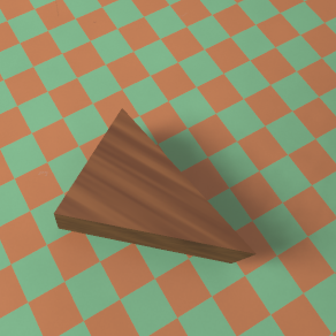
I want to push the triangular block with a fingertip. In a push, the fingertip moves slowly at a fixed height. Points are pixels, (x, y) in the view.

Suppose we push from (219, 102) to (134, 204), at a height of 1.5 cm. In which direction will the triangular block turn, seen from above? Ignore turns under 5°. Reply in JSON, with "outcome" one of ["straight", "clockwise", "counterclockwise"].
{"outcome": "straight"}
